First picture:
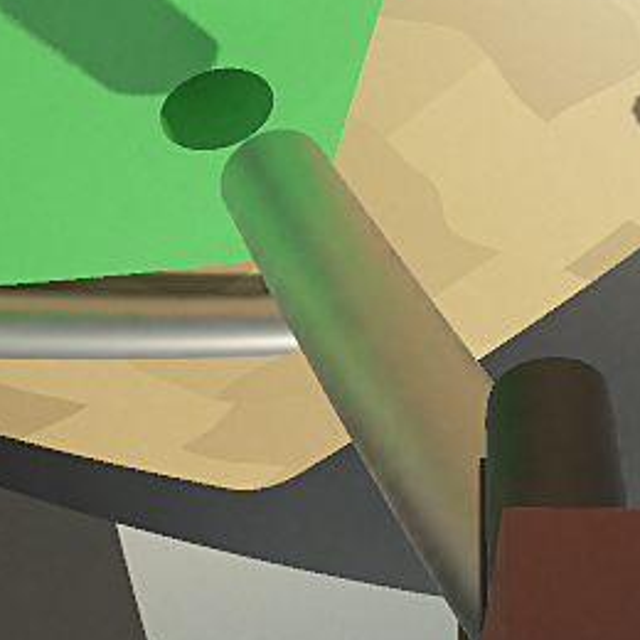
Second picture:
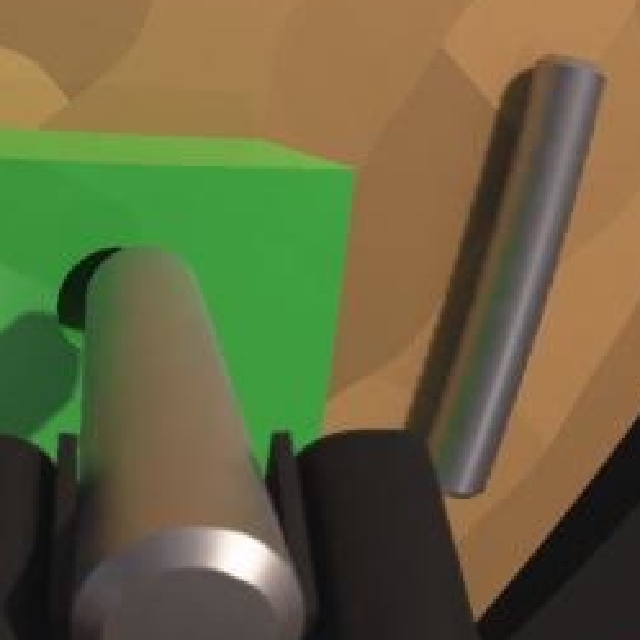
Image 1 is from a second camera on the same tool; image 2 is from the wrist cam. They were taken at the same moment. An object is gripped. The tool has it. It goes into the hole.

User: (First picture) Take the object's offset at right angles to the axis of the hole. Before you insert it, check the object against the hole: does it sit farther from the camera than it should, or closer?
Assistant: Farther

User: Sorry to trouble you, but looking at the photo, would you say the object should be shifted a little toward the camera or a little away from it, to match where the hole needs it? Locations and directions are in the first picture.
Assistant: toward

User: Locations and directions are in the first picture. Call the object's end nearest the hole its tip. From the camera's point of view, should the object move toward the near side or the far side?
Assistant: Toward the near side.

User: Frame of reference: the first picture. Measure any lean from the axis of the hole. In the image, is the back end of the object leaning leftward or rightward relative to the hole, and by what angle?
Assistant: Rightward, 6°

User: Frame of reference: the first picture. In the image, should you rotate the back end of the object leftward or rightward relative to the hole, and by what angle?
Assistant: Leftward, 6°

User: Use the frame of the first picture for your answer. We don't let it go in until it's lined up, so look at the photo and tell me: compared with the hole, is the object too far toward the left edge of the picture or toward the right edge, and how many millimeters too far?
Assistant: Toward the right edge, 4 mm

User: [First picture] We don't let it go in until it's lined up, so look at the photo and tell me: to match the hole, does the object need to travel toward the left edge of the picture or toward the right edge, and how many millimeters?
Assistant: Toward the left edge, 4 mm

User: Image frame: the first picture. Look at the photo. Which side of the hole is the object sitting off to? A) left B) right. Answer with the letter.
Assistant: B

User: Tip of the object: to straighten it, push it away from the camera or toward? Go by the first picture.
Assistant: Toward
